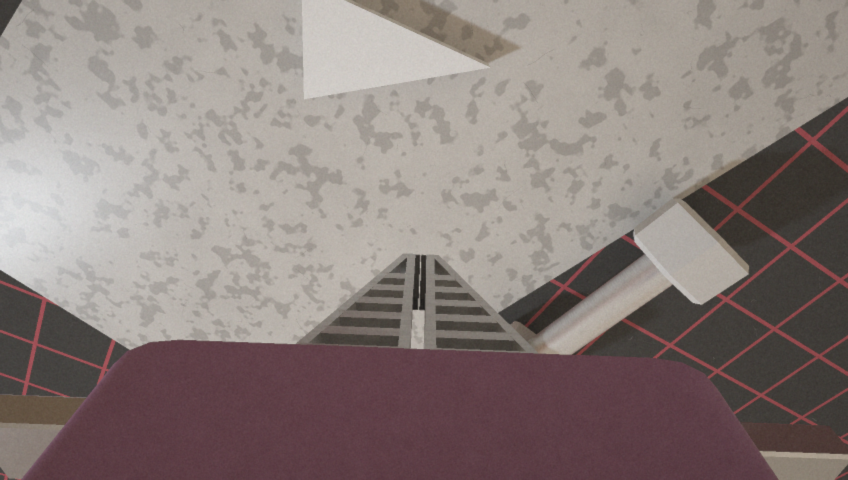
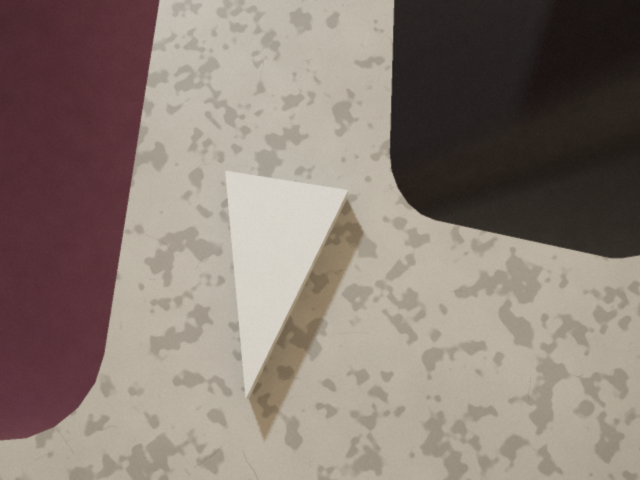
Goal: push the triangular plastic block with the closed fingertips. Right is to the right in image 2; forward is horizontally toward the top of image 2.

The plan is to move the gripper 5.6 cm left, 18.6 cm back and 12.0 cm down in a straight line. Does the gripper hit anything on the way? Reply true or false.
false
